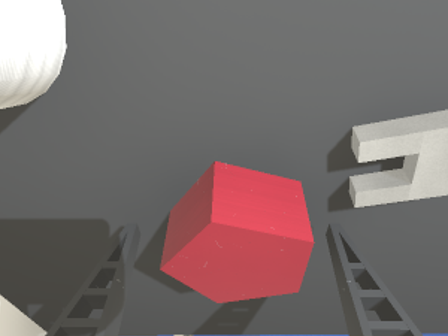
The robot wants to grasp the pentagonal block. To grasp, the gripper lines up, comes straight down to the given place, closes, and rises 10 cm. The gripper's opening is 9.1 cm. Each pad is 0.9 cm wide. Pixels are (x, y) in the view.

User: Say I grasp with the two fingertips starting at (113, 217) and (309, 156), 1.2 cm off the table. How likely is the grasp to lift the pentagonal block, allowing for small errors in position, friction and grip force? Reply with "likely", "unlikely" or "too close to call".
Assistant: unlikely
